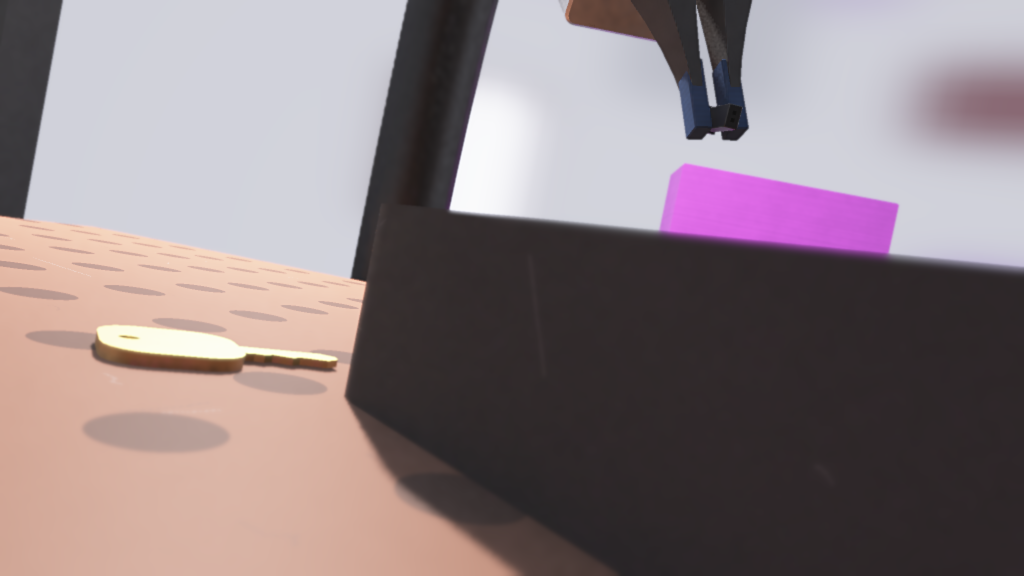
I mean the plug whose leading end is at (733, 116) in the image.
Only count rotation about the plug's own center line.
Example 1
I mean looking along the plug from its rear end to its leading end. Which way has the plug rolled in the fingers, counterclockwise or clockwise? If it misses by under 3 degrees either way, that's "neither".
counterclockwise
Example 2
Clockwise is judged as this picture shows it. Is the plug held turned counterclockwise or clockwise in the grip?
clockwise
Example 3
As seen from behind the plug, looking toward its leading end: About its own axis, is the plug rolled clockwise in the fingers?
no
